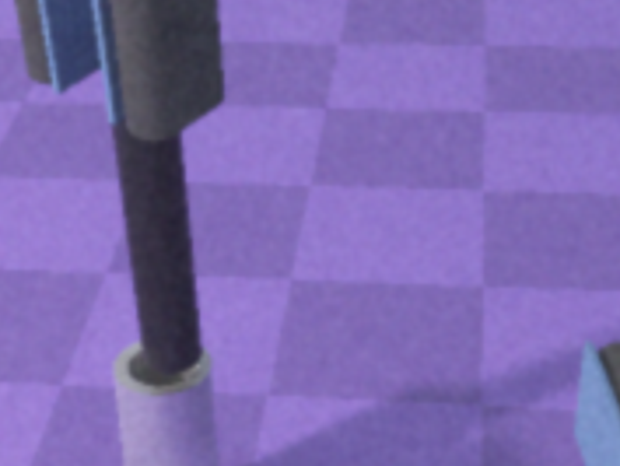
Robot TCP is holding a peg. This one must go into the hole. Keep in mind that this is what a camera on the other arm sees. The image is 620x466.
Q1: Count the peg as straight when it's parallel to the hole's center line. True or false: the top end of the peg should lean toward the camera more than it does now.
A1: False
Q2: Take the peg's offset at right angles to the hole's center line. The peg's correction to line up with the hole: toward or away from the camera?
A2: Away
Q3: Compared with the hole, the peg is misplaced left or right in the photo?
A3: Right
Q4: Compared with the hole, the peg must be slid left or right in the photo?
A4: Left
